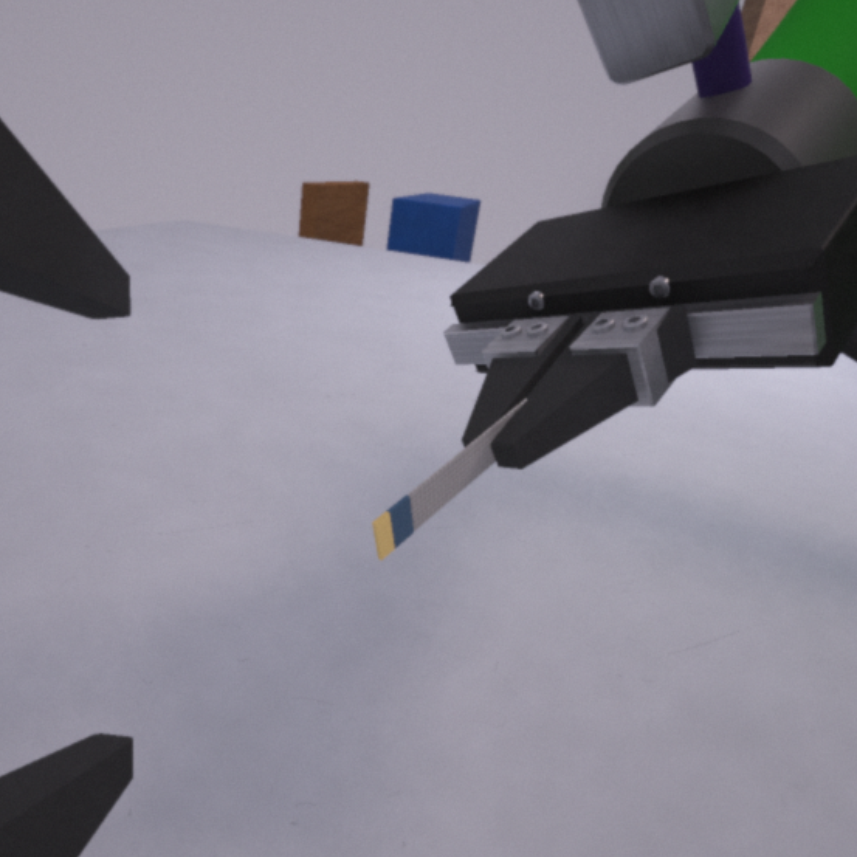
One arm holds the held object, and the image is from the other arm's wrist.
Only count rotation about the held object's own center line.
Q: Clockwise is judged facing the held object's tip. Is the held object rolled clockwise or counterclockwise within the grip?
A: Clockwise
